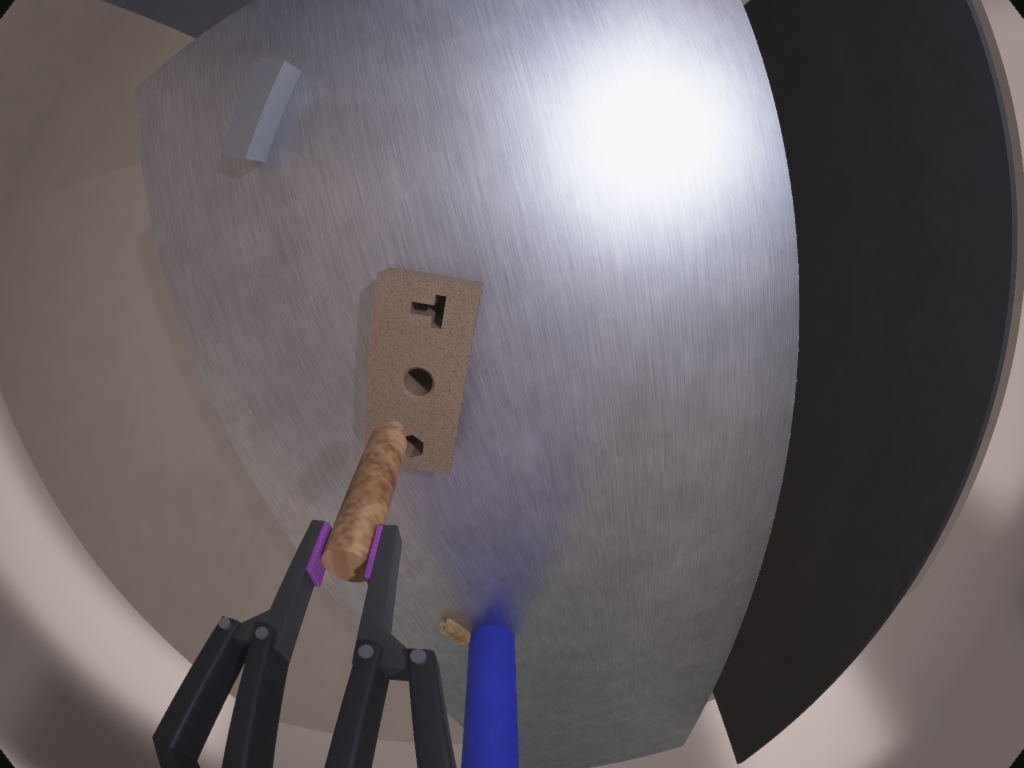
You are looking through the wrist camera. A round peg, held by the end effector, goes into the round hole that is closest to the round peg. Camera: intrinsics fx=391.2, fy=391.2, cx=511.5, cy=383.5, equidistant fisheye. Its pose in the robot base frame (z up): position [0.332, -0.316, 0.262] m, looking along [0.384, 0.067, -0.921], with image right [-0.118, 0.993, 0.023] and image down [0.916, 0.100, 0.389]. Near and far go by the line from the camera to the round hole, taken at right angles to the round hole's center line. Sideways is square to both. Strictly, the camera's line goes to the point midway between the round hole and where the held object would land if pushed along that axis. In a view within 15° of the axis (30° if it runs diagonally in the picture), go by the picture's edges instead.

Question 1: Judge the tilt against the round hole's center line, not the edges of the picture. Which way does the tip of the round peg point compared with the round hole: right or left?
Left
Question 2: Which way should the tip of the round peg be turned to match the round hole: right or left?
Right
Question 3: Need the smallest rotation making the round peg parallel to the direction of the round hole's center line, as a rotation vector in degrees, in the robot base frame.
[2, -3, 0]
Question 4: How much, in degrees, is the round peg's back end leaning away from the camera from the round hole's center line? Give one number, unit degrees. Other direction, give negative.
2
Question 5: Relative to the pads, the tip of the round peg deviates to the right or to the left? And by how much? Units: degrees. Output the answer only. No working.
0°
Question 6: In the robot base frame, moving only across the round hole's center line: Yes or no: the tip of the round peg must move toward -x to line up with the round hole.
No
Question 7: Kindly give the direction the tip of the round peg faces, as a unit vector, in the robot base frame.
[-0.05, -0.04, -1.00]
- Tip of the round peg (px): [392, 429]
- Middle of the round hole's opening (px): [417, 383]
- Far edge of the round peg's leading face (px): [388, 438]
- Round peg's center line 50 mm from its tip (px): [371, 489]
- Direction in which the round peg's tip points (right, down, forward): [-0.06, -0.44, 0.90]
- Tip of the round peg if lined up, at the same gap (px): [393, 432]
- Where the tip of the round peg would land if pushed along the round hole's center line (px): [417, 380]
